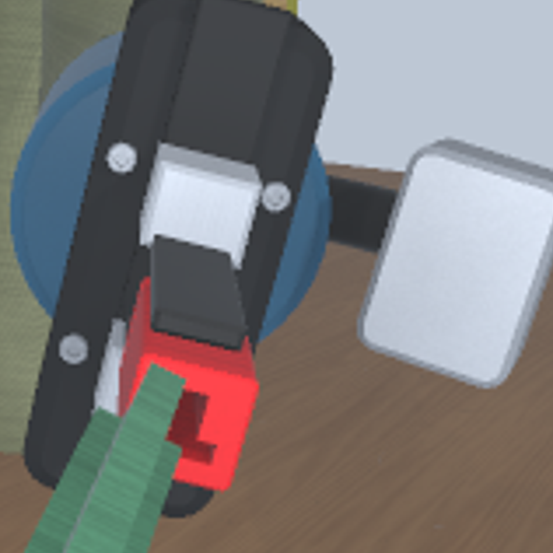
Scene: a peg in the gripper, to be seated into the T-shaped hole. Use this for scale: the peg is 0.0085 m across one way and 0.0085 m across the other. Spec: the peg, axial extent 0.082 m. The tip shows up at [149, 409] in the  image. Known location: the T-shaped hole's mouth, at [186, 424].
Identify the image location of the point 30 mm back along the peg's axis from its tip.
[94, 541]
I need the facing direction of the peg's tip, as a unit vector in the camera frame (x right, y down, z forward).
[0.16, -0.32, 0.93]
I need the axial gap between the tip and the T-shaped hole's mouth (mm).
58.4 mm
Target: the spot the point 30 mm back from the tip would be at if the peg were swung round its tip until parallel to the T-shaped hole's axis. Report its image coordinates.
[149, 530]
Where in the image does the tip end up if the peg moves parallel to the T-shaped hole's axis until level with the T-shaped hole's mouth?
[149, 266]
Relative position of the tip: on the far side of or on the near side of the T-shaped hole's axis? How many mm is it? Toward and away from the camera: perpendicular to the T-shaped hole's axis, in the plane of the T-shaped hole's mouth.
near side, 20.2 mm
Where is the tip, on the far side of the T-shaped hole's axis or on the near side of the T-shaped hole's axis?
near side
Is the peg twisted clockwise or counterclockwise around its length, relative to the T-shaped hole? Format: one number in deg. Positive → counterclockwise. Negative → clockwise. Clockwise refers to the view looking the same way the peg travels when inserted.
-11.3
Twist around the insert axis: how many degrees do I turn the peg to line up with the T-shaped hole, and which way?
11.3°, counterclockwise
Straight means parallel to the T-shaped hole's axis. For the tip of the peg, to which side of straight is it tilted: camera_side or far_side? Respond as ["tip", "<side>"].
["tip", "camera_side"]
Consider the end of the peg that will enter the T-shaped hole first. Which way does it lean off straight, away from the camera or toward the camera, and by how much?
Toward the camera, 1.5°
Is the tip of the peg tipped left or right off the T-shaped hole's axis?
right
